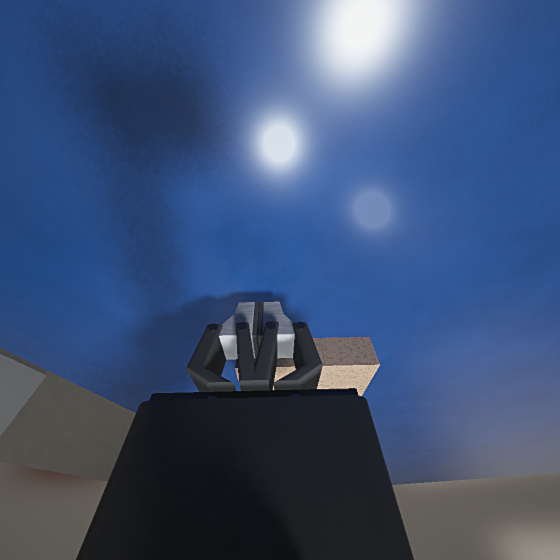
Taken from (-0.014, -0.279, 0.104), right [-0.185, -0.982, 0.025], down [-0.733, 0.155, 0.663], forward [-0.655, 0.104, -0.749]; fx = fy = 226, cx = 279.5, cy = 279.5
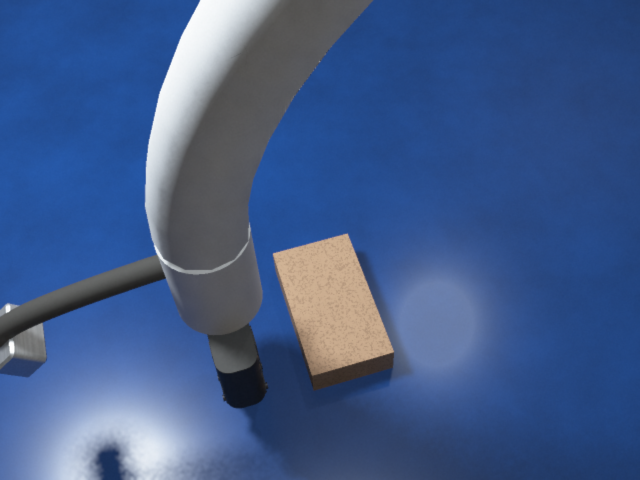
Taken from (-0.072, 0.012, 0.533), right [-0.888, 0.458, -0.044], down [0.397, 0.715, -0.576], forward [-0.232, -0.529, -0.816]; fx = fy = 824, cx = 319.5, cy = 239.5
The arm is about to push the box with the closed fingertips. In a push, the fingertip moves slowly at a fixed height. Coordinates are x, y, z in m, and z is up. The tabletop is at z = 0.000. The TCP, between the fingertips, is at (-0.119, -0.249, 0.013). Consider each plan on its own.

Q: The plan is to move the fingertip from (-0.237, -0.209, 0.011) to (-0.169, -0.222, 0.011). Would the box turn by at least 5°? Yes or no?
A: Yes

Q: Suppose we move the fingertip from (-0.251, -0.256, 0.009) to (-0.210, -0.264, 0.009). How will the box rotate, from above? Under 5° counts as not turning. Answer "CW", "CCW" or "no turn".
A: no turn

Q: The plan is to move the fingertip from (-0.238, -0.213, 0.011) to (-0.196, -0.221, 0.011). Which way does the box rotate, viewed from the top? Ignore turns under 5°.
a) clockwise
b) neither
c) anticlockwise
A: a

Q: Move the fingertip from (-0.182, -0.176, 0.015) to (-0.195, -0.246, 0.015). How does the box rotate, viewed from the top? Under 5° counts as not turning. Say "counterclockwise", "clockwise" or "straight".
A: straight

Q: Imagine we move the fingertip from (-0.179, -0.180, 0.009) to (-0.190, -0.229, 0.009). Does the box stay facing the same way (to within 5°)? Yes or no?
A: Yes

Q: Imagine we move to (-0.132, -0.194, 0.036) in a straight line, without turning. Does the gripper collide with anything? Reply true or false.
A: false

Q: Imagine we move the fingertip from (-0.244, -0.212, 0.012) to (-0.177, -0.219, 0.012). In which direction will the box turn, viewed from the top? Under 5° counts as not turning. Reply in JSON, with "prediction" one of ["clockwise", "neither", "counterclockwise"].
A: {"prediction": "clockwise"}

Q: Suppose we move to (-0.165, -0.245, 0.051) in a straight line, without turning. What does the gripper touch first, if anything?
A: Nothing

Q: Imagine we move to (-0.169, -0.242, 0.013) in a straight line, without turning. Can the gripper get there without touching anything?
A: No
